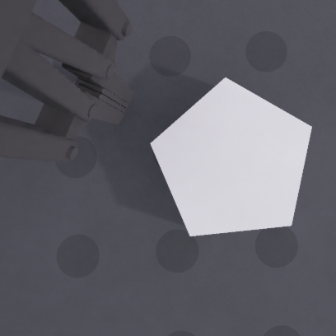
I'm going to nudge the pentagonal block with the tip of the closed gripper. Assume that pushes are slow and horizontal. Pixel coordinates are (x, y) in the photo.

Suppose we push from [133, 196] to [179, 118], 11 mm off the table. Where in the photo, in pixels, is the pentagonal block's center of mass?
[235, 163]

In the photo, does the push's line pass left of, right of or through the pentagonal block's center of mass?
Left of it

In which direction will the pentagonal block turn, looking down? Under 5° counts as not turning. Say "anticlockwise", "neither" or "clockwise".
clockwise
